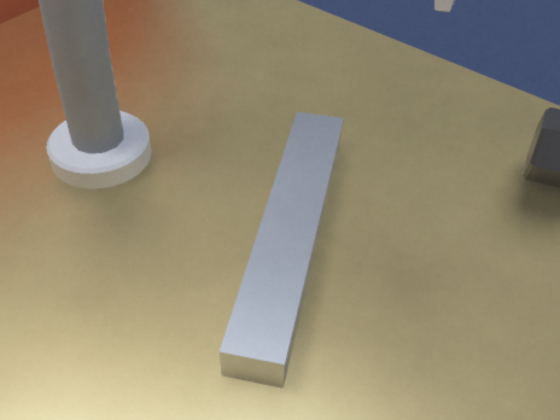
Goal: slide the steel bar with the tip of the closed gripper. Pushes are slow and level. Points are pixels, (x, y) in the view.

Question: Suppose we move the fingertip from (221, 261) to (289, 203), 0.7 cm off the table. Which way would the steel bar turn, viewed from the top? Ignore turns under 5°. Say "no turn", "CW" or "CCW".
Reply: CW
